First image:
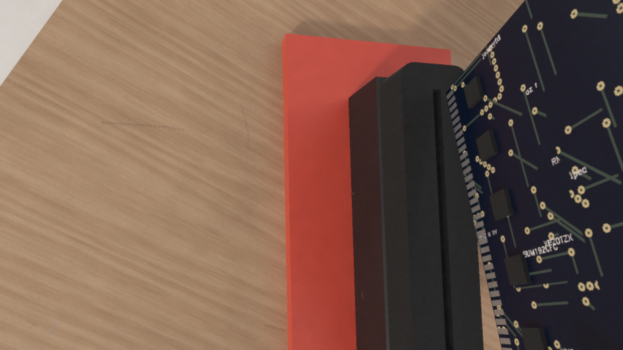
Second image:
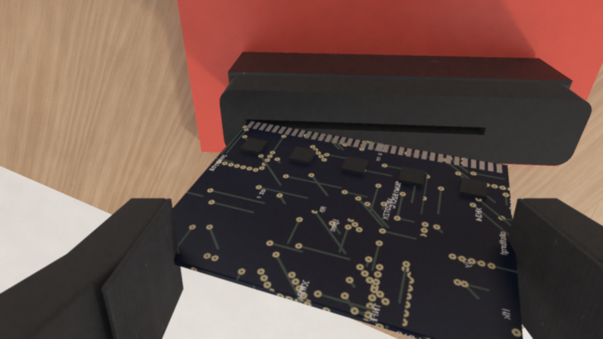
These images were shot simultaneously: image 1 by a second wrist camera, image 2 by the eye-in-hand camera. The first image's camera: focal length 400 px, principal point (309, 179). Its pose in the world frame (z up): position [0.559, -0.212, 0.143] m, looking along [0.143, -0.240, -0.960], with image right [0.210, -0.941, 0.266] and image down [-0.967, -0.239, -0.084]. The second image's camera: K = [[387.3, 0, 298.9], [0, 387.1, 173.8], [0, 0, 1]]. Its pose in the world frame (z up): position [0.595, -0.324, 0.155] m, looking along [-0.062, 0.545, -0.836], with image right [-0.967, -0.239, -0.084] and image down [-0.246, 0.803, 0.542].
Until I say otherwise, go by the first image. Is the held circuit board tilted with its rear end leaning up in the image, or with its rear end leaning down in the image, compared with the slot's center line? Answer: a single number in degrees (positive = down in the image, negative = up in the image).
-15

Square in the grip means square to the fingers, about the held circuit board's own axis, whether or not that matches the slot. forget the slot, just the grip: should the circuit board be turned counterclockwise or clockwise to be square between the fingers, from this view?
clockwise

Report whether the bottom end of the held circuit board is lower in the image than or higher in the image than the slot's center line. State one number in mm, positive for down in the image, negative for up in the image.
0.2

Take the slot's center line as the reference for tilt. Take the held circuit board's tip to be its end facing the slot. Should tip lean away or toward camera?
toward
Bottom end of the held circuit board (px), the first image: (475, 219)
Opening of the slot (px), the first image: (443, 218)
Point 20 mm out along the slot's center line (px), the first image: (494, 218)
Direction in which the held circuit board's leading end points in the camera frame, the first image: [-0.14, 0.34, 0.93]
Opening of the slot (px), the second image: (362, 126)
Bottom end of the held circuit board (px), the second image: (366, 142)
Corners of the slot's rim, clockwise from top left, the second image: (246, 119), (483, 127), (481, 134), (247, 126)
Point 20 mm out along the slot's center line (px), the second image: (366, 160)
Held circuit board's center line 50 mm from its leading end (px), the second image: (308, 289)
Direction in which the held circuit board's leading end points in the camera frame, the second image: [0.34, -0.60, 0.72]
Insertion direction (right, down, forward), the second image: [0.08, -0.54, 0.84]
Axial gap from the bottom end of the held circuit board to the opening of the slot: 12.1 mm
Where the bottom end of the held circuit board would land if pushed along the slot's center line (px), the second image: (363, 123)
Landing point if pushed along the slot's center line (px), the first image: (446, 219)

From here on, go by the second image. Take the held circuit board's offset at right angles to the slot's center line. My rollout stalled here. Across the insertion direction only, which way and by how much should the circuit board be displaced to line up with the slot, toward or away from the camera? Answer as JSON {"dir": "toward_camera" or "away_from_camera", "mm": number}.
{"dir": "away_from_camera", "mm": 1.0}
